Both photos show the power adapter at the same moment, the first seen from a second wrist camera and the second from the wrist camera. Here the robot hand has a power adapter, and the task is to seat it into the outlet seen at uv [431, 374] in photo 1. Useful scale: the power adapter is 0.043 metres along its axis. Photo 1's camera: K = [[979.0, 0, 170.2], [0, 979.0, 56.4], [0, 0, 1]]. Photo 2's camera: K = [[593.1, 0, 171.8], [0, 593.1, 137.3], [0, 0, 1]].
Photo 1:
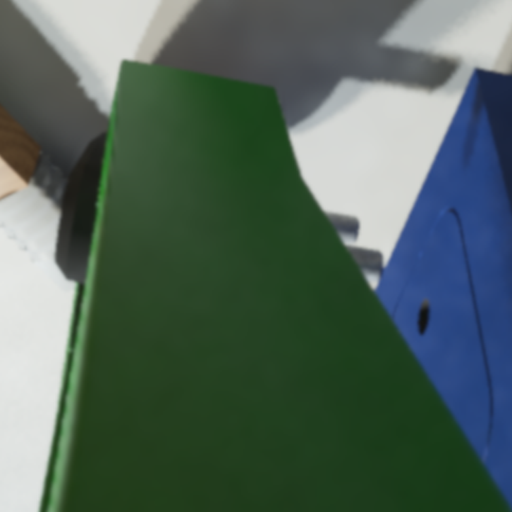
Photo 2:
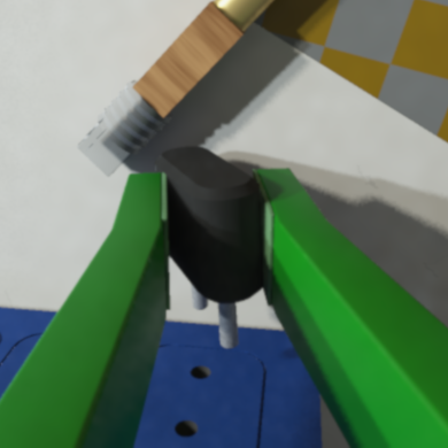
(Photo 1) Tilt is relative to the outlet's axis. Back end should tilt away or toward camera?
toward
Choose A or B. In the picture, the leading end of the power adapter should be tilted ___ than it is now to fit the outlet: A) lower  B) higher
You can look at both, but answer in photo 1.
A
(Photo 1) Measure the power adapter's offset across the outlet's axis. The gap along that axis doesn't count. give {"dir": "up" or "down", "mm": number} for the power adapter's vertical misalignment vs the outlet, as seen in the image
{"dir": "up", "mm": 15}
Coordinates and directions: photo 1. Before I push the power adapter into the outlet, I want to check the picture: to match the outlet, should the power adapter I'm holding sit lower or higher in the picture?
lower
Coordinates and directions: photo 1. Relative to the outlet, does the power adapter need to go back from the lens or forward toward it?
Forward toward the lens, 11 mm.
